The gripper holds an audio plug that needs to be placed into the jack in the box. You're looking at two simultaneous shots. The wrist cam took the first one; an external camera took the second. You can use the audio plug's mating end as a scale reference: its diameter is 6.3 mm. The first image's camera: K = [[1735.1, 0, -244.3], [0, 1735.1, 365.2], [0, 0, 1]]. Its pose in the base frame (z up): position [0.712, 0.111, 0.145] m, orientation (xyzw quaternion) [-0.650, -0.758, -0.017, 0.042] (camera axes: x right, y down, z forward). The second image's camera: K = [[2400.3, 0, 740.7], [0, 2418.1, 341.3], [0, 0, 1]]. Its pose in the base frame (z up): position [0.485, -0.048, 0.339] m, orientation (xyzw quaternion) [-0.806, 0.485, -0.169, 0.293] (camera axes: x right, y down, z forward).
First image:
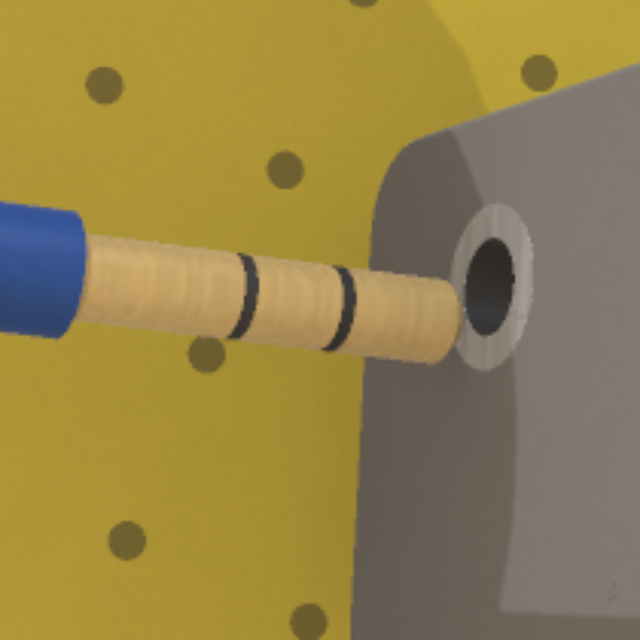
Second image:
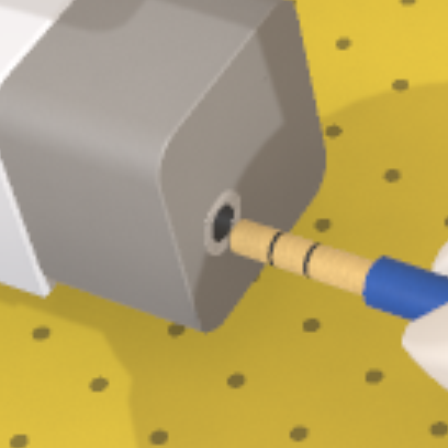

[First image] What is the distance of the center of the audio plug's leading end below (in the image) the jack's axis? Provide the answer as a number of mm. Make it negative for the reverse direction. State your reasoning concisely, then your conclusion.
Tip at (447, 323), jack at (489, 287)
Gap along the axis ≈ 0.3 mm
Pushed straight in, it lands at (451, 323)
Its miss has a component of 39.2 px toward the bottom of the picture
Scale that way ≈ 13.65 px/mm
Offset = 39.2 / 13.65 = 2.9 mm
Answer: 2.9

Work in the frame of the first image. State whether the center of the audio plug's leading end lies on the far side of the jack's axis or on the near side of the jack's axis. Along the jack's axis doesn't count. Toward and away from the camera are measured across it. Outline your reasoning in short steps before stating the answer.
The first image: tip at (447, 323), jack at (489, 287)
The second image: tip at (236, 234), jack at (222, 222)
Let g be the gap along the axis, d the offset away from the first image's camera, and s the offset downward in the first image
s ≈ 2.9 mm
In the first image it looks 2.6 mm out along the axis: 0.89 g + 0.46 d - 0.01 s = 2.6
In the second image it looks 1.3 mm across the axis (down is positive): 0.66 d - 0.75 s = 1.3
Solving: g = 0.2 mm, d = 5.3 mm
Answer: far side

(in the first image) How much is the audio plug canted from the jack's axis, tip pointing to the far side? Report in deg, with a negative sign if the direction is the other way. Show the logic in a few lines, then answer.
If it were straight, the audio plug would be seen about 64° from end-on
It's seen about 60° from end-on
Its back end leans 64 - 60 = 4° to the near side, so its tip points to the far side
Answer: 4

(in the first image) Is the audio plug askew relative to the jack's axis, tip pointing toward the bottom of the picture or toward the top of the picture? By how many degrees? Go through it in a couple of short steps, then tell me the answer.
Tip at (447, 323)
30 mm back along its center line: (63, 275)
If it were straight, that would be at (54, 295)
The difference has a component of 20.7 px toward the top of the picture
At about 13.72 px/mm, that's 20.7 / 13.72 = 1.5 mm
Its back end leans asin(1.5 / 30) = 3° that way, so its tip points toward the bottom of the picture
Answer: down, 3°

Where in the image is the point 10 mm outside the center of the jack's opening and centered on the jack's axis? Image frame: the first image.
(354, 277)

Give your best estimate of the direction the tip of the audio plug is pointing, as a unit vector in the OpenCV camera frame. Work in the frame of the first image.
[0.98, 0.11, 0.14]

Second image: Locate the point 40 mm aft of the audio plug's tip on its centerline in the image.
(426, 297)

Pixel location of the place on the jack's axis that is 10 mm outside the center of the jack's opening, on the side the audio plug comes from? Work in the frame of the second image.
(271, 239)

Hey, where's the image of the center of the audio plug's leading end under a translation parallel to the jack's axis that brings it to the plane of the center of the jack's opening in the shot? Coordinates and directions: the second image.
(234, 234)

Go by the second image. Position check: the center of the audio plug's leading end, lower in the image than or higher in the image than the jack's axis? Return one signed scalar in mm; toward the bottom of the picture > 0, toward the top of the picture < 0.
1.2

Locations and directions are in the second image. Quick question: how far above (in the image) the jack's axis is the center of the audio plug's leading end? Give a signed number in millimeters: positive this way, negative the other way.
-1.2

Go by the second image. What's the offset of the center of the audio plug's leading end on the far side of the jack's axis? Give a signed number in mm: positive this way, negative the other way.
5.8

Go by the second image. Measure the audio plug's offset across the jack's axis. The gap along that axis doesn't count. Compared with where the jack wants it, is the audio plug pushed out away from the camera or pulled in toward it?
Pushed out
